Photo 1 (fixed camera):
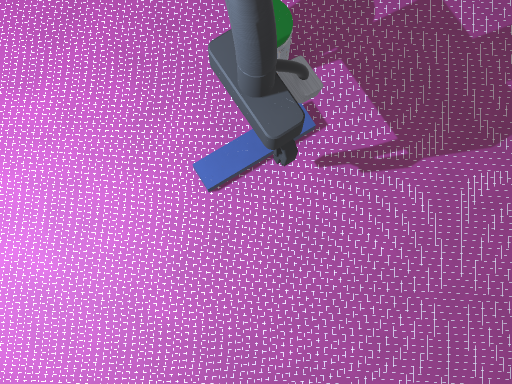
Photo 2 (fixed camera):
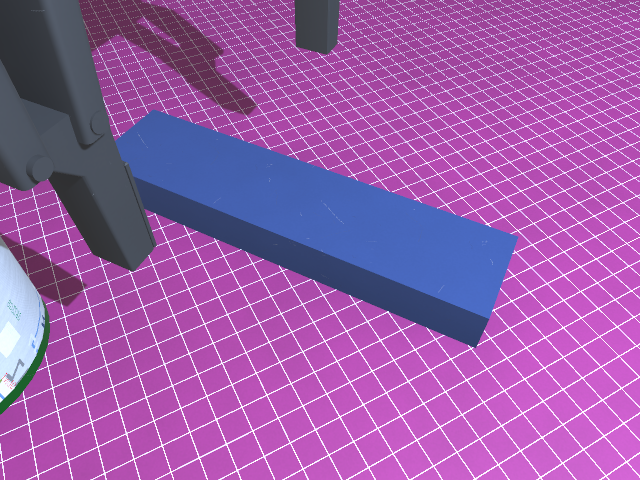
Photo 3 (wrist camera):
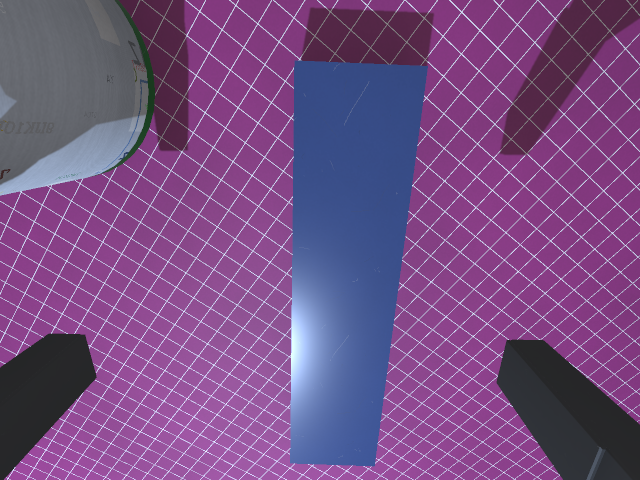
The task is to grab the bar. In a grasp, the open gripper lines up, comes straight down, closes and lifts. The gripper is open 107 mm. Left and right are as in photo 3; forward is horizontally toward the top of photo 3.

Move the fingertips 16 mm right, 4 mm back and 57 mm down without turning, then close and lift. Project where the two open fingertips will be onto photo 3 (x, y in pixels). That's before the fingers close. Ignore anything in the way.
(220, 274) and (466, 277)

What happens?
It's held firmly, and lifts cleanly.

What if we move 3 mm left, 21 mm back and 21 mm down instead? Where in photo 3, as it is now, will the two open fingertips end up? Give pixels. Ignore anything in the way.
(138, 364) and (448, 369)

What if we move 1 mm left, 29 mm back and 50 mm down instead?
(181, 334) and (425, 337)

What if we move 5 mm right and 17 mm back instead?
(125, 407) and (508, 413)
